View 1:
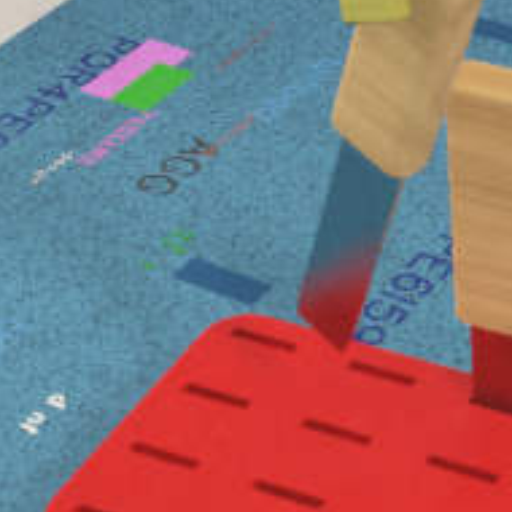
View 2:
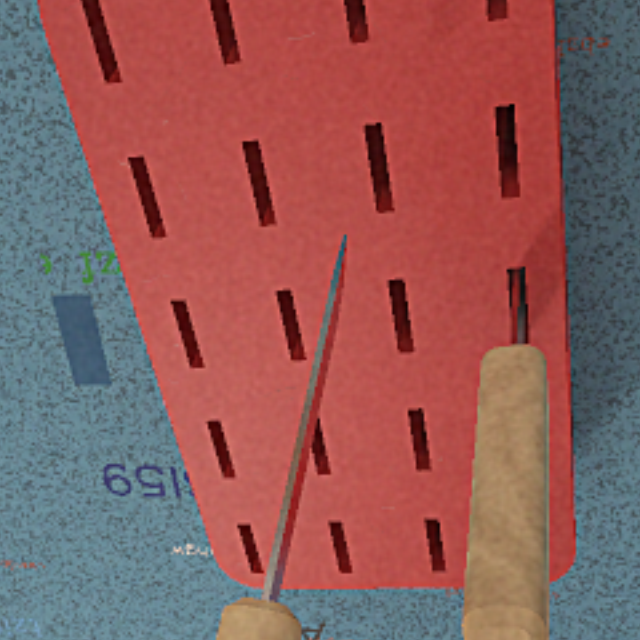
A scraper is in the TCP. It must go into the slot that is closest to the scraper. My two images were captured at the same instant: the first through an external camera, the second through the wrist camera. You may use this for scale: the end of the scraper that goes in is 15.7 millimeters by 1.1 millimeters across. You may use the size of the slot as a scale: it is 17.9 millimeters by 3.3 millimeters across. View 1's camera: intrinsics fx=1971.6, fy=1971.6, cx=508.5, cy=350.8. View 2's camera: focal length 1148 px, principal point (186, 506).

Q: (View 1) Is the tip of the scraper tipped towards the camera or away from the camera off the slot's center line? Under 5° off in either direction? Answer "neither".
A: Away
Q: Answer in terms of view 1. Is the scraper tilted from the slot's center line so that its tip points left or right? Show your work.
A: Tip at (320, 333)
50 mm back along its center line: (363, 191)
If it were straight, that would be at (300, 144)
The difference has a component of 57.2 px right
At about 4.91 px/mm, that's 57.2 / 4.91 = 11.6 mm
Its rear end leans asin(11.6 / 50) = 13° that way, so its tip points left
Final answer: Left
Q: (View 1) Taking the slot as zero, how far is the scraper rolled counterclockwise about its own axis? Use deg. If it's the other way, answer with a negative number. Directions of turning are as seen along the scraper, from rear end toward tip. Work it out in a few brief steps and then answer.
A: Across its tip, its midline runs from (298, 313) to (342, 353)
Matched to the slot, that would run from (294, 318) to (347, 348)
So it's rolled about 15° clockwise
Final answer: -15
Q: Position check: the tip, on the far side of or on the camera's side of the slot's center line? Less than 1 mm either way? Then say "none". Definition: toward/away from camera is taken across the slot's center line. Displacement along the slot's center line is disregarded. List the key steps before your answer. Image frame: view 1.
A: View 1: tip at (320, 333), slot at (336, 431)
View 2: tip at (343, 261), slot at (379, 169)
Let g be the gap along the axis, d the offset away from view 1's camera, and s the offset to the right in view 1
s ≈ -1.3 mm
In view 1 it looks 22.1 mm out along the axis: 0.75 g + 0.66 d = 22.1
In view 2 it looks 15.4 mm out along the axis: 0.46 g - 0.7 d + 0.55 s = 15.4
Solving: g = 31.5 mm, d = -2.3 mm
Final answer: Camera's side
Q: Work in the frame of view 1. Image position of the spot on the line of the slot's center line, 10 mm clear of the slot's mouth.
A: (332, 399)
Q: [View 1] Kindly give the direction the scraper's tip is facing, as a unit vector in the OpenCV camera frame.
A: [-0.25, 0.57, 0.79]
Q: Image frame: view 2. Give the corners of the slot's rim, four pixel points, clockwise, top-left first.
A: (363, 125), (381, 122), (394, 211), (377, 213)
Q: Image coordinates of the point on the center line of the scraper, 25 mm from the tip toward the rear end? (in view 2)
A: (316, 388)
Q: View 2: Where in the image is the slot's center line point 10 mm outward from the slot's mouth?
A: (373, 195)
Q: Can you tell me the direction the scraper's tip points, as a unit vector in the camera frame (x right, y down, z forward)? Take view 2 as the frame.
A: [0.23, -0.89, 0.40]
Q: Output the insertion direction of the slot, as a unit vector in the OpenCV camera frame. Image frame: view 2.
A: [0.22, -0.68, 0.70]
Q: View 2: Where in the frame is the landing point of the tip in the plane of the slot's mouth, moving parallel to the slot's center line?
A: (365, 172)
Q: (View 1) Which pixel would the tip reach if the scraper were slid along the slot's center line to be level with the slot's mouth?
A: (331, 438)
